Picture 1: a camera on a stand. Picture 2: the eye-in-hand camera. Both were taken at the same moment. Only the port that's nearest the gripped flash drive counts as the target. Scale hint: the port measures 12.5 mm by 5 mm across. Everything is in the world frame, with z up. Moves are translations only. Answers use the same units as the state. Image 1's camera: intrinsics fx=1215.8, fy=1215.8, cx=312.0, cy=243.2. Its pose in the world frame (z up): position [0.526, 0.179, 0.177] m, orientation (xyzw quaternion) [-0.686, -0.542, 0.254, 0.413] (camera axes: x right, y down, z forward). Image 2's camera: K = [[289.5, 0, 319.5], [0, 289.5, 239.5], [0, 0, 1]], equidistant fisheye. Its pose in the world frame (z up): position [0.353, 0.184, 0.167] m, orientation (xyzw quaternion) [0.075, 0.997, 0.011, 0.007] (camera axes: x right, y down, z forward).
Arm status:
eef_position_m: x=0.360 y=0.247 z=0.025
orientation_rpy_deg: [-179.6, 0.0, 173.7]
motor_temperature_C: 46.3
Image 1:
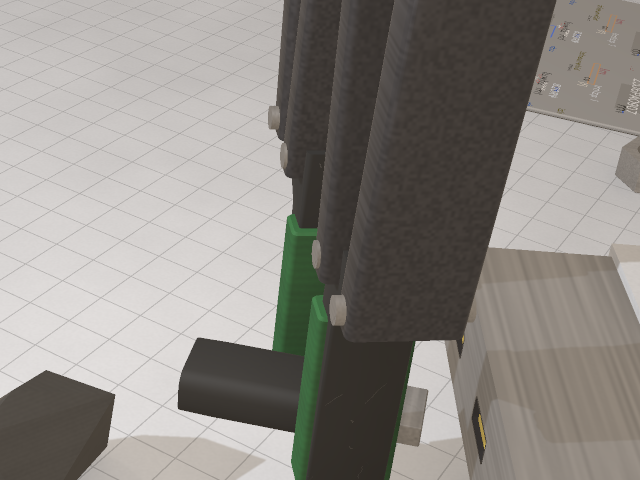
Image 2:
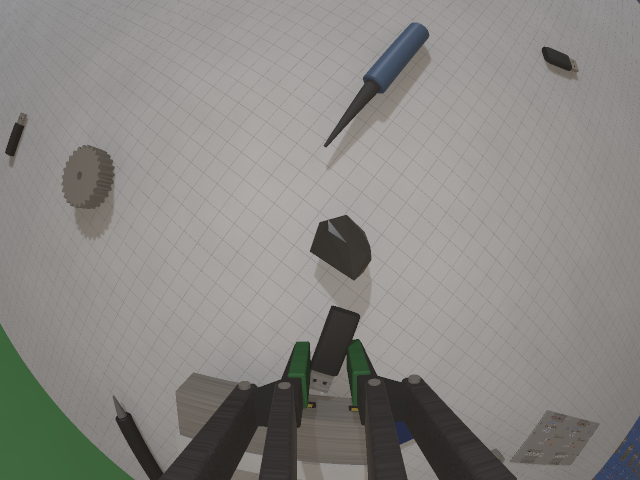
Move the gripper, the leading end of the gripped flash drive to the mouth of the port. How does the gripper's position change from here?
x=0.008 y=0.007 z=0.003
